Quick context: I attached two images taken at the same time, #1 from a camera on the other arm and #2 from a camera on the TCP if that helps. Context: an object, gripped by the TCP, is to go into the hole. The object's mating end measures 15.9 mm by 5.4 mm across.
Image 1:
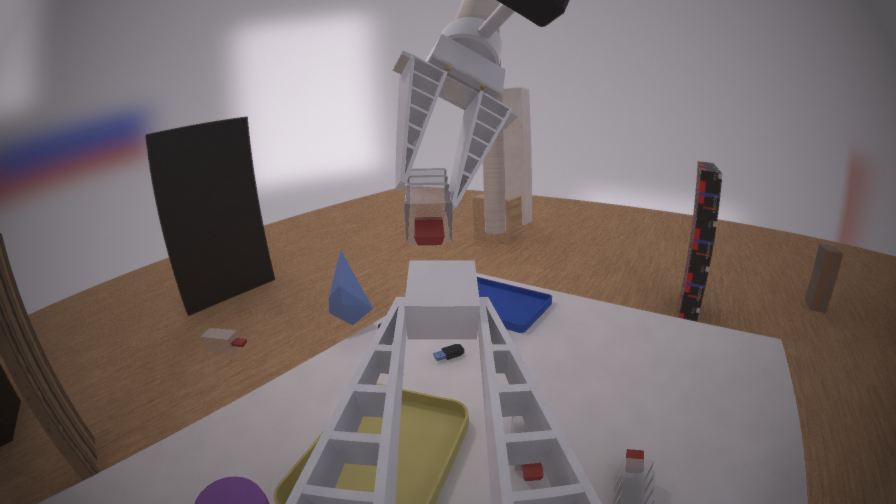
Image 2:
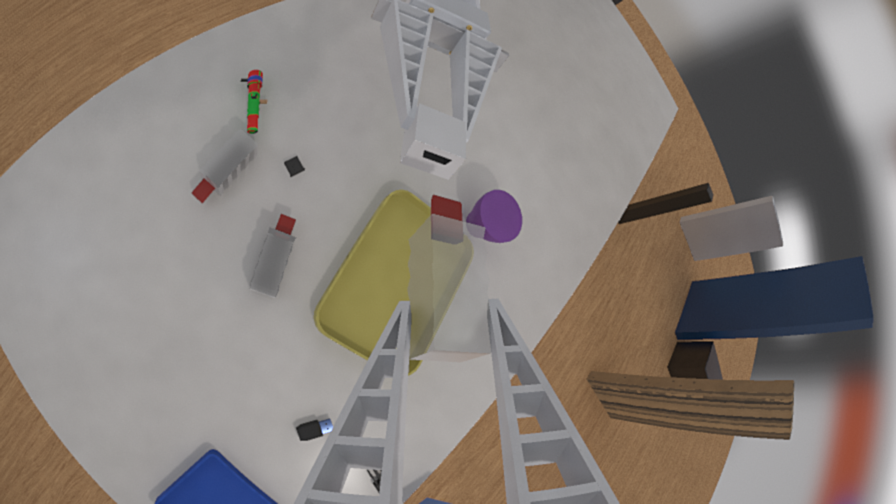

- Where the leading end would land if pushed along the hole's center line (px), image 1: (428, 272)
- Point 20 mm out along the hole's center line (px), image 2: (434, 188)
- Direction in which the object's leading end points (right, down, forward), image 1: [0.07, 0.57, -0.82]
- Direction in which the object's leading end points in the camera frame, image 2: [-0.02, -0.90, 0.44]
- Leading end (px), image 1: (429, 241)

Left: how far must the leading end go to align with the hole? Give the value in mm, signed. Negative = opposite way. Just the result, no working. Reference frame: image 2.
+5.3

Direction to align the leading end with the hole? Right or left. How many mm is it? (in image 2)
Left, 5.3 mm
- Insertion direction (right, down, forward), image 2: [0.02, -0.88, 0.47]

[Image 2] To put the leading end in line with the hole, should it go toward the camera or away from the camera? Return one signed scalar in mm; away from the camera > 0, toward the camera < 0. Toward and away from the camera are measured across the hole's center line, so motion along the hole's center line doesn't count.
-2.4
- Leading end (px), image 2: (445, 200)

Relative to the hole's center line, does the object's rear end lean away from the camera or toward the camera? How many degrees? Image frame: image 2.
Away, 2 degrees

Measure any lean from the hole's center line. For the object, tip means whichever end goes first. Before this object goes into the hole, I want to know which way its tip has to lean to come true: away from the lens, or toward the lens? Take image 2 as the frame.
Away from the lens
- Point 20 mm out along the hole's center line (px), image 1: (440, 247)
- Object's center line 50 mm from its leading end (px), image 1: (427, 199)
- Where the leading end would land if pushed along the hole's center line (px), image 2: (446, 161)
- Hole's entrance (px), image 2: (436, 158)
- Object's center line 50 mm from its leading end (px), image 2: (447, 300)
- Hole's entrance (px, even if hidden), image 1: (440, 272)
